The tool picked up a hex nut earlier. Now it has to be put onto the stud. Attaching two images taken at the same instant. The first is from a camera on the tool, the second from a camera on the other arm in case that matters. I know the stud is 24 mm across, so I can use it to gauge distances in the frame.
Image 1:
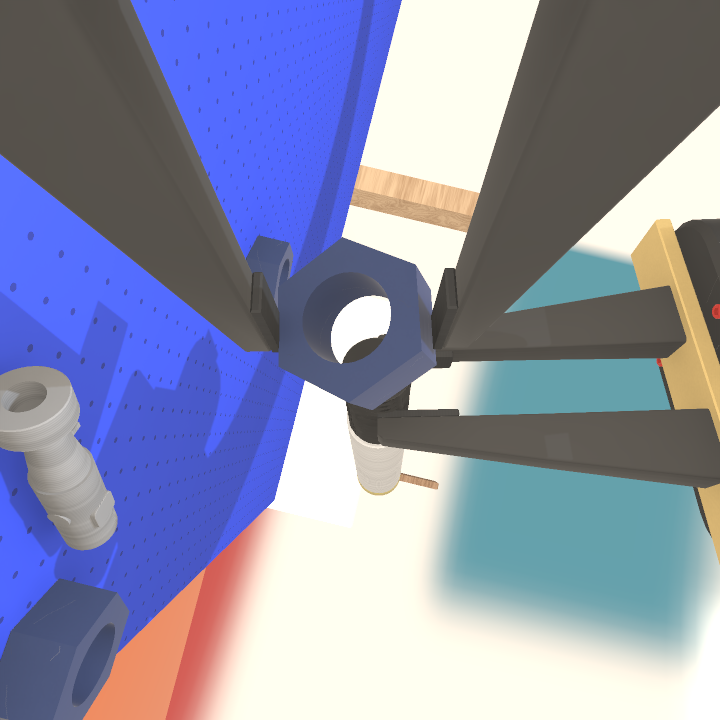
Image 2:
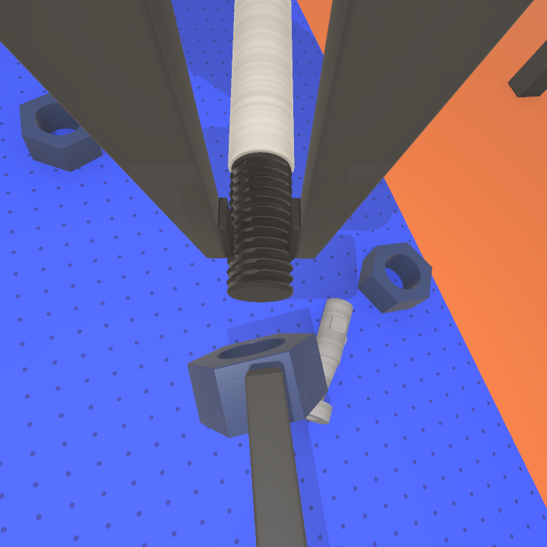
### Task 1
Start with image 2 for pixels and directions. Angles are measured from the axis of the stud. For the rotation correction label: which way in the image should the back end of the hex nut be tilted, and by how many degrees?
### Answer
Left, 13°
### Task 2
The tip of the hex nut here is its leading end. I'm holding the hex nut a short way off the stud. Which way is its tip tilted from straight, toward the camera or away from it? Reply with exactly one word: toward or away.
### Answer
toward
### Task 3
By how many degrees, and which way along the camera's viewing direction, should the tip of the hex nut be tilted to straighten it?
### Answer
17° away from the camera
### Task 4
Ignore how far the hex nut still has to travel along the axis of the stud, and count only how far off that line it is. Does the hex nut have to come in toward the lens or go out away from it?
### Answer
in
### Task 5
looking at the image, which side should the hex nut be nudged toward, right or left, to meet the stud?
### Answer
right
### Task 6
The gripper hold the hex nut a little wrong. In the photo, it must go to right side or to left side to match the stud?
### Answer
Right side
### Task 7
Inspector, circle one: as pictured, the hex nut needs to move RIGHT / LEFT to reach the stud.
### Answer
Right
